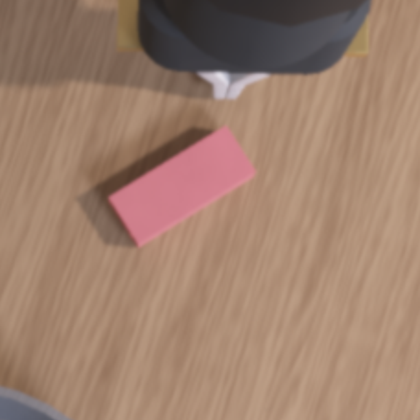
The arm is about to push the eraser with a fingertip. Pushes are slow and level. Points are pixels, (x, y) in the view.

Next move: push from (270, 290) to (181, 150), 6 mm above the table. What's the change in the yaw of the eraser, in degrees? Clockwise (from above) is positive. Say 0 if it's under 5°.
-54
